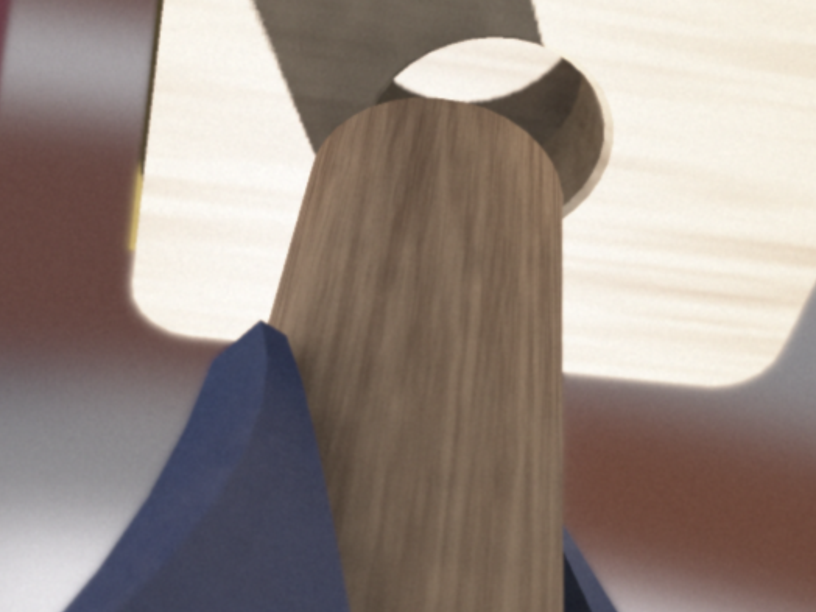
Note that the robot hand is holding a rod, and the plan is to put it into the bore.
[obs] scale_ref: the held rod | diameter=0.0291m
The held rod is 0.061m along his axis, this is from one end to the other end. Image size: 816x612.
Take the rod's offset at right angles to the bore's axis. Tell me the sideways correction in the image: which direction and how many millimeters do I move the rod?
Right, 7.2 mm

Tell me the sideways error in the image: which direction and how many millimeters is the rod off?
Left, 7.2 mm

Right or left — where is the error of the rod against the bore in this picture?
Left

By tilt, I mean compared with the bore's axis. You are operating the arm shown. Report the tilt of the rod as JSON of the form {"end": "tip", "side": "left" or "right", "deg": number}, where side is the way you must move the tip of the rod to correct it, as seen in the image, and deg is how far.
{"end": "tip", "side": "left", "deg": 11}

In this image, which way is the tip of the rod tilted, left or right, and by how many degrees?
Right, 11 degrees

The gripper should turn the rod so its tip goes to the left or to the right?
So the tip goes to the left.
